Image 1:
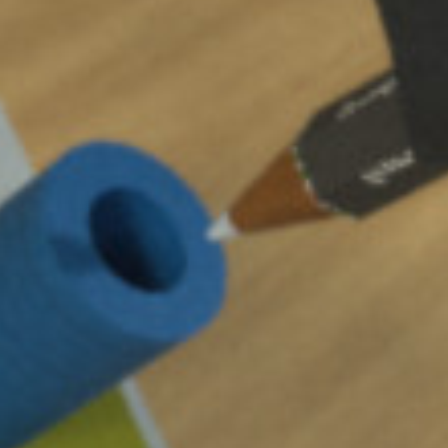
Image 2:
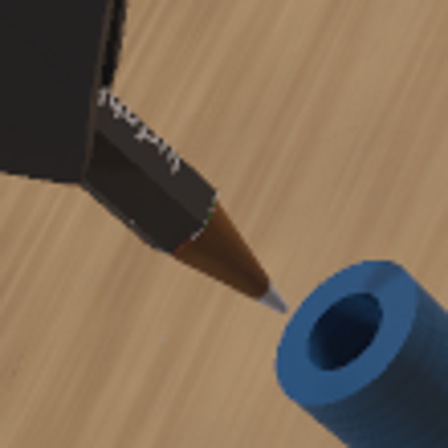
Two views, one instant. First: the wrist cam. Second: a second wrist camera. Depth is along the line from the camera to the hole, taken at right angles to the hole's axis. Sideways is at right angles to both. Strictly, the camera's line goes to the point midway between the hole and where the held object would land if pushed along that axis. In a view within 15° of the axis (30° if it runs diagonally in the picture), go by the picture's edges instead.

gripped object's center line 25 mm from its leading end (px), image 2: [133, 174]
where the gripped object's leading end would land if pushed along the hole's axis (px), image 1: [169, 264]
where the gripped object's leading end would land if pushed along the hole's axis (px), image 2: [318, 340]
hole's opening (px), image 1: [138, 240]
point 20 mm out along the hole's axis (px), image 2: [235, 231]
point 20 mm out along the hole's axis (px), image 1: [274, 141]
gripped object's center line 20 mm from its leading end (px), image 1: [360, 153]
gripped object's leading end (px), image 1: [211, 235]
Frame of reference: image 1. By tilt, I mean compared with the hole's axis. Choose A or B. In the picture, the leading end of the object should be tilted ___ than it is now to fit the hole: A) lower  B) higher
A
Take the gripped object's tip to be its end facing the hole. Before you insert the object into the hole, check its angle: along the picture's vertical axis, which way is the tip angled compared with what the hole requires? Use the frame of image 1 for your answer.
Up
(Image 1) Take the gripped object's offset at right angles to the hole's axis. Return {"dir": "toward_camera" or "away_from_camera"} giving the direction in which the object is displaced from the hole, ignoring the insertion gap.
{"dir": "away_from_camera"}
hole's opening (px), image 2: [343, 331]
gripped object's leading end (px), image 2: [285, 310]
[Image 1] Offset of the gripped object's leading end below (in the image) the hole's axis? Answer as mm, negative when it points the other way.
+3.3
